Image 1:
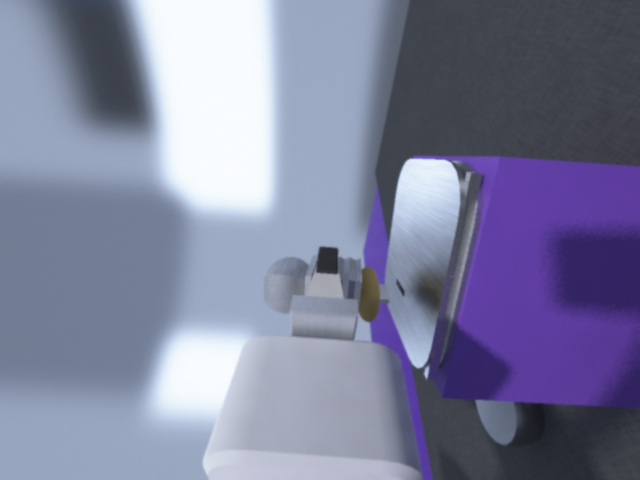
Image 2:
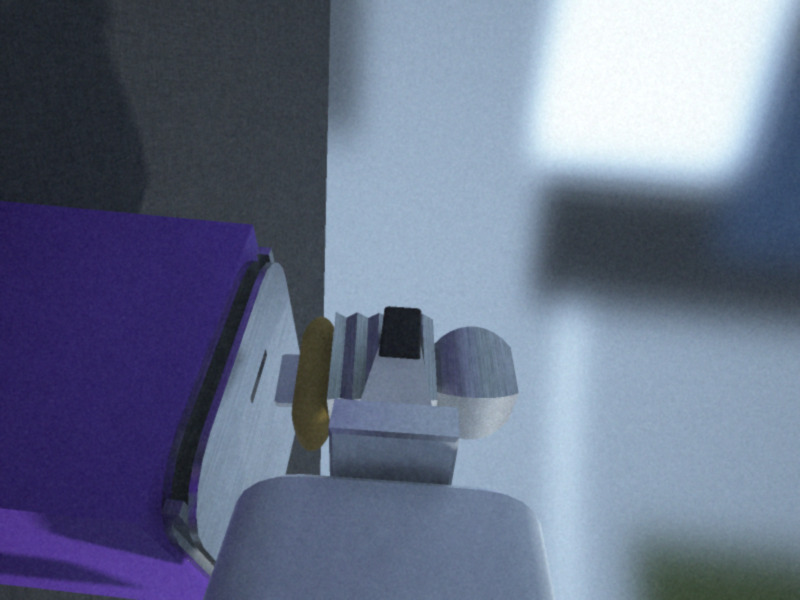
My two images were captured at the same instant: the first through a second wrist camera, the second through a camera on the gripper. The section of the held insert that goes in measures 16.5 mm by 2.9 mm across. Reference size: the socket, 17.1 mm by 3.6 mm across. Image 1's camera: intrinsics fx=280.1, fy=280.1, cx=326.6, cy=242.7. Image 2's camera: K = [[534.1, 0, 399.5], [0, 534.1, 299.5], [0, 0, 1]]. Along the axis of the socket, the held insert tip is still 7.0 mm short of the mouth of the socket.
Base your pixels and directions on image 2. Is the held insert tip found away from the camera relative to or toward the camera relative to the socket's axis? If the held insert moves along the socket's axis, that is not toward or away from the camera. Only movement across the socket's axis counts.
toward

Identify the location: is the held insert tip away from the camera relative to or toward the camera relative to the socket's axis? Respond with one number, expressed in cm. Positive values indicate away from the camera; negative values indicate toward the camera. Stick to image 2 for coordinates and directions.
-0.40

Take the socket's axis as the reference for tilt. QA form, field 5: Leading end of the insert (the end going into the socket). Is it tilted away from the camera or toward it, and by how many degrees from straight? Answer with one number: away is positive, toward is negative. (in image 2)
-3°

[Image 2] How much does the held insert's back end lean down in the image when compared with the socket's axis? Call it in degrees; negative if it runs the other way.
-5

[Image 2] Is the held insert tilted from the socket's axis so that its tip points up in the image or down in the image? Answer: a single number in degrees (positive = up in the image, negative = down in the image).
-5

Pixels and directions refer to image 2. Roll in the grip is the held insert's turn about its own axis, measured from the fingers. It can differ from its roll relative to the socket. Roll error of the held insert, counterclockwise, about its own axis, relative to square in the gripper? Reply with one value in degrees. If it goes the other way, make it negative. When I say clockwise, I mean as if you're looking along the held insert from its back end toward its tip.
14

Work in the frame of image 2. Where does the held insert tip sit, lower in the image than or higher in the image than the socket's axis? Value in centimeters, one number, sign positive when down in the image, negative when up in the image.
0.05
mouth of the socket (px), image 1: (400,287)
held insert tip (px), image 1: (387,293)
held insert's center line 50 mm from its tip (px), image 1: (296,284)
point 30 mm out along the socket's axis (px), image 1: (345,284)
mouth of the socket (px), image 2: (259,375)
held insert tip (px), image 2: (279,379)
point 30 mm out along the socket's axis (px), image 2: (360,386)
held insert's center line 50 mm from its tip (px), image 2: (453,382)
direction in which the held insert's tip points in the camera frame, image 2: [-1.00, -0.02, -0.03]
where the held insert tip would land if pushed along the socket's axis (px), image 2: (255,377)
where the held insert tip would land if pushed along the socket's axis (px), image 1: (400,294)

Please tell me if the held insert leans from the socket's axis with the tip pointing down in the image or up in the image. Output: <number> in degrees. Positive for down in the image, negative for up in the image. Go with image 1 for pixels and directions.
2

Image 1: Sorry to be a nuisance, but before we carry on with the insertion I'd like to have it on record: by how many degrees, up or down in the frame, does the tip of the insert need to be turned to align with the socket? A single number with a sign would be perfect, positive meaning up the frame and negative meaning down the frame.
+2°

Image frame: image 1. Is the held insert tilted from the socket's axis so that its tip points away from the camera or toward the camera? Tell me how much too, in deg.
toward, 5°

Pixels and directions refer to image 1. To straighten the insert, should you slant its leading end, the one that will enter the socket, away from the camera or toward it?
away
